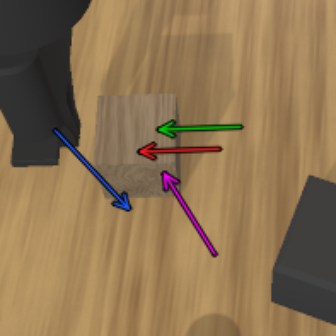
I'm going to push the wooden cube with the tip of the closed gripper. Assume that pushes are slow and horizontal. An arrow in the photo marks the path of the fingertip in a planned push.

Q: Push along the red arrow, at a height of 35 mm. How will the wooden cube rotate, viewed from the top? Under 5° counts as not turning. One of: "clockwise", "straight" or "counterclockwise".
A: clockwise
